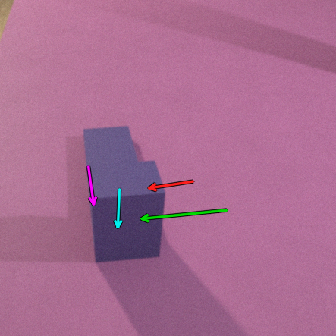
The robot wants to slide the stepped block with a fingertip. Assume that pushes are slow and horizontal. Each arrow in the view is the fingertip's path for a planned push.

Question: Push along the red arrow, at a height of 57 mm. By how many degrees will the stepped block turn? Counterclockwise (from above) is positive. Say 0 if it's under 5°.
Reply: -7
